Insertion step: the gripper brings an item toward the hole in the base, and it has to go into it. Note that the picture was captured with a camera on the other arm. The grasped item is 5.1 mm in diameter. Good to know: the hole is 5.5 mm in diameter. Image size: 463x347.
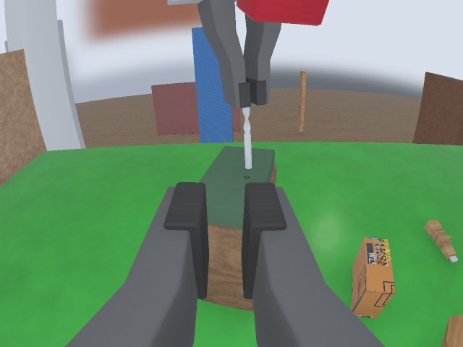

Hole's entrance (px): [247, 177]
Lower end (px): [248, 168]
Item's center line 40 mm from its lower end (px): [246, 118]
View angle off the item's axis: 61.3°
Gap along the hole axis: 9.7 mm
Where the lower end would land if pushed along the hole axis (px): [248, 178]
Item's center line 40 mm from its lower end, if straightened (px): [248, 118]
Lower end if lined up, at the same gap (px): [247, 166]
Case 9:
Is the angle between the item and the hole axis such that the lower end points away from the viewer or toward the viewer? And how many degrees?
Toward, 0.1°
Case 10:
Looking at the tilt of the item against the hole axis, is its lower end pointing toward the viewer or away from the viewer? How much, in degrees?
Toward, 0.1°
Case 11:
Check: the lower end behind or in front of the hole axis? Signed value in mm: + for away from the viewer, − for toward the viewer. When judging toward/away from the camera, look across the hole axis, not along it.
-2.7
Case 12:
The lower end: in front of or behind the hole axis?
In front
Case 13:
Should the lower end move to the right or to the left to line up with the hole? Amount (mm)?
Left, 1.2 mm
